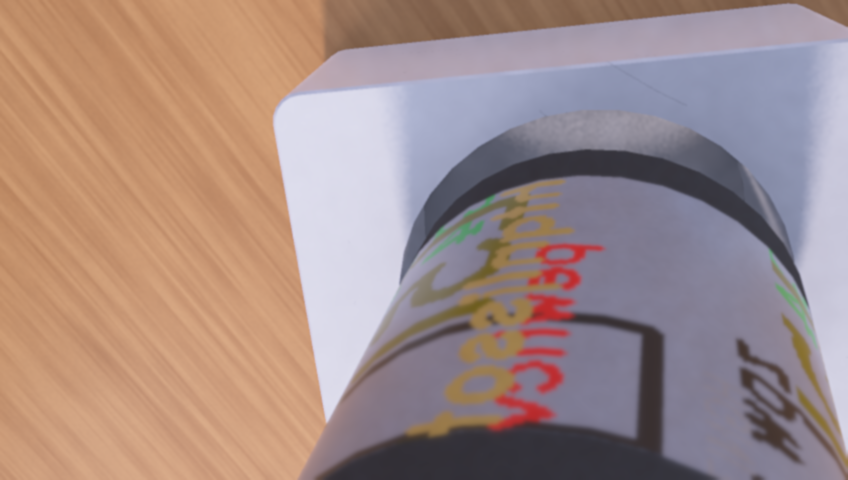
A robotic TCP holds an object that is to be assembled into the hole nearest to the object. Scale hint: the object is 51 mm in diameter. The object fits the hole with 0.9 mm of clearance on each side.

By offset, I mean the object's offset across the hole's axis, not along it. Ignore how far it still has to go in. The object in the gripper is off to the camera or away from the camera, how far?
Away from the camera, 1.3 mm.
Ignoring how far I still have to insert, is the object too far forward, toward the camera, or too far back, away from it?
It's too far back.
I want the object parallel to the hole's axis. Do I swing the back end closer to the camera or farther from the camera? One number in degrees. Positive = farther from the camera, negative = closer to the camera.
-4
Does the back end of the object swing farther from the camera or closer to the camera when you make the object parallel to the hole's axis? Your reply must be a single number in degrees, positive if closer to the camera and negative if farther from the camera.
+4
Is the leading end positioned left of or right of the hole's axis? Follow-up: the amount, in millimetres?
Right, 0.4 mm
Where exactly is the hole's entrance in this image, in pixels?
(592, 301)
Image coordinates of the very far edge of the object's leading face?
(620, 469)
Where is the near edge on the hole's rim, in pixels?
(565, 112)
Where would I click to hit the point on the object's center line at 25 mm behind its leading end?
(582, 448)
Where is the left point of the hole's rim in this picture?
(403, 324)
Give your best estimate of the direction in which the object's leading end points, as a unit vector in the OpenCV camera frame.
[0.24, -0.44, 0.87]
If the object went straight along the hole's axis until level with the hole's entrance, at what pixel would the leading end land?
(596, 309)
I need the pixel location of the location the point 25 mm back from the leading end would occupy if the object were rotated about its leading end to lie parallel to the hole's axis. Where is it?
(614, 432)
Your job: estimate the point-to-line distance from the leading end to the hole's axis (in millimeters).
1.3 mm
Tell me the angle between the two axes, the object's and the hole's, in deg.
9°
